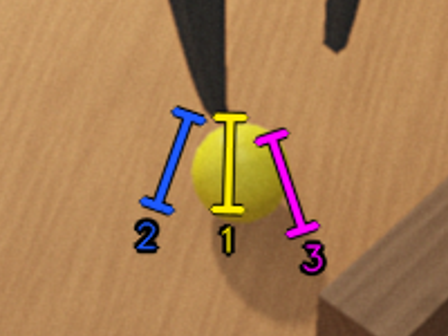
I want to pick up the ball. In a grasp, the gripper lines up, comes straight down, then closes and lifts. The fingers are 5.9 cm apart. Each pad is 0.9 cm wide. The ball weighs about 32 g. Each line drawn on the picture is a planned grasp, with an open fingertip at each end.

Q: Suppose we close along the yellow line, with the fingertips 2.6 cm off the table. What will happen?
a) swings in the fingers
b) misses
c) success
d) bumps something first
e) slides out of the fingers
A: c
